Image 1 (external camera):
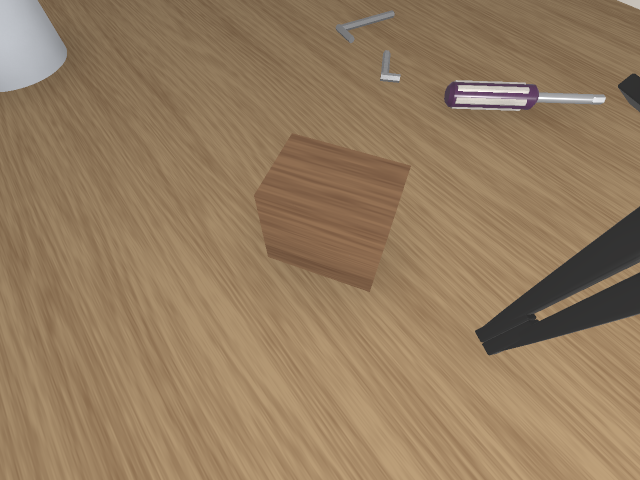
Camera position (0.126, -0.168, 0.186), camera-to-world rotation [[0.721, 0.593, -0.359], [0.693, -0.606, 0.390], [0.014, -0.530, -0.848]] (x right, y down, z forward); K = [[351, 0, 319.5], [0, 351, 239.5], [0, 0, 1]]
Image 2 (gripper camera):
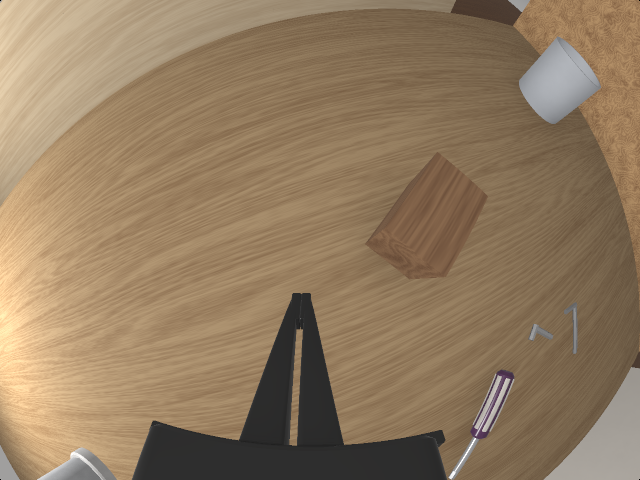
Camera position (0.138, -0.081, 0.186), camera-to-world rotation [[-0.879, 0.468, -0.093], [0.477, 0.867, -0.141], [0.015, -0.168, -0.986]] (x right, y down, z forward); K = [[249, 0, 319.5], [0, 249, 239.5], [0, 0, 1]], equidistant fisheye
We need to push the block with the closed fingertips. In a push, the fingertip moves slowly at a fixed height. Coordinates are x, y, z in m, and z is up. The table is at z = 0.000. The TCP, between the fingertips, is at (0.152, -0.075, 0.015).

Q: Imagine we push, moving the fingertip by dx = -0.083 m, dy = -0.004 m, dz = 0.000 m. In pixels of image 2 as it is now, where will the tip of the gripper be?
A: (400, 235)

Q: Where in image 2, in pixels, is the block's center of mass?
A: (424, 221)

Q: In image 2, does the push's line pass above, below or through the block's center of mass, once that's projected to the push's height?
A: Through it

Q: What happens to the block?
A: It slides along with almost no turn.
